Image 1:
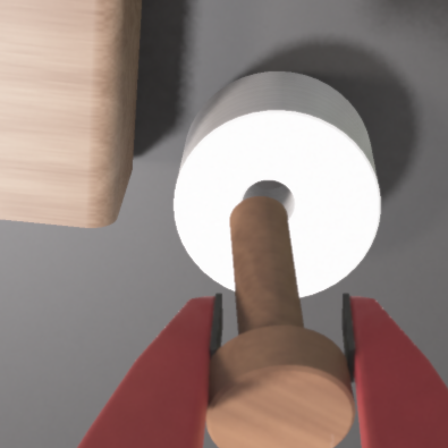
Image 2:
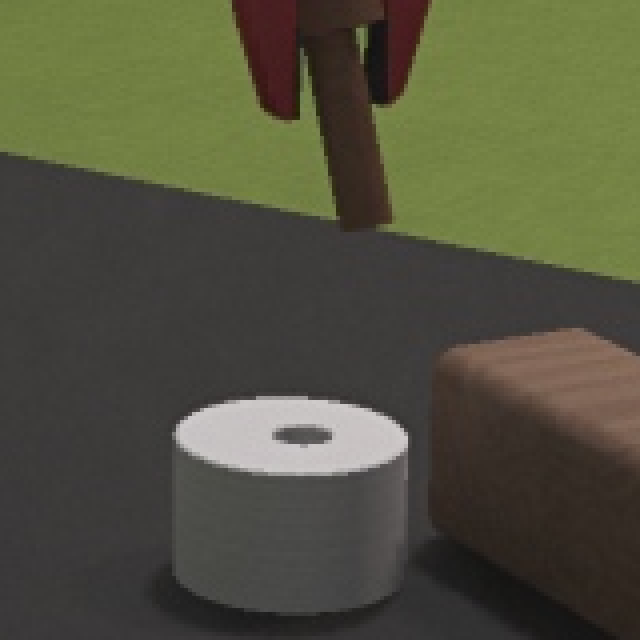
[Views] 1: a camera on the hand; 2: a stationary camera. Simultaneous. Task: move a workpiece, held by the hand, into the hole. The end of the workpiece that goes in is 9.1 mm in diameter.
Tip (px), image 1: (258, 219)
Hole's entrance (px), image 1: (268, 205)
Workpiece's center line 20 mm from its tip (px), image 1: (268, 308)
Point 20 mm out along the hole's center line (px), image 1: (267, 251)
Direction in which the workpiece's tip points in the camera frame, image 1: [-0.09, -0.65, 0.76]
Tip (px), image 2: (367, 225)
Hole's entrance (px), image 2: (302, 434)
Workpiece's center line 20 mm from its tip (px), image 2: (343, 107)
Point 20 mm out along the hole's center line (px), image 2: (304, 321)
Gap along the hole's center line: 40 mm
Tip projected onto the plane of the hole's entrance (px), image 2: (362, 459)
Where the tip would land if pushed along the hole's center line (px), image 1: (262, 128)

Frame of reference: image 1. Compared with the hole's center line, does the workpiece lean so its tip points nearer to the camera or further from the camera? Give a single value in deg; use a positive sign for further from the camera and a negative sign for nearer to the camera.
-14

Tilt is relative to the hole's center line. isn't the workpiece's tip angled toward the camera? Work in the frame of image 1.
yes

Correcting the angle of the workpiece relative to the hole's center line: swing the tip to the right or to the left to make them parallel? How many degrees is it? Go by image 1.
Right, 6 degrees

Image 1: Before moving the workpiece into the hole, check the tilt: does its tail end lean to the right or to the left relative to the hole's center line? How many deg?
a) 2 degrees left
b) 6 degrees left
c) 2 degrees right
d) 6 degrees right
d

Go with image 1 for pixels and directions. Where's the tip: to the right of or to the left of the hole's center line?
Left

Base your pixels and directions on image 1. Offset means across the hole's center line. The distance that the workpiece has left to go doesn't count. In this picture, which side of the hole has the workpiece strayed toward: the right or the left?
It has strayed toward the left.

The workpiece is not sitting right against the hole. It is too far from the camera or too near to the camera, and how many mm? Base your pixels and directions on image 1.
Too near to the camera, by 15 mm.

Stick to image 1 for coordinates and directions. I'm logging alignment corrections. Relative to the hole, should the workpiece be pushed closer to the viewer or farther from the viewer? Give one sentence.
It should be pushed farther from the viewer.
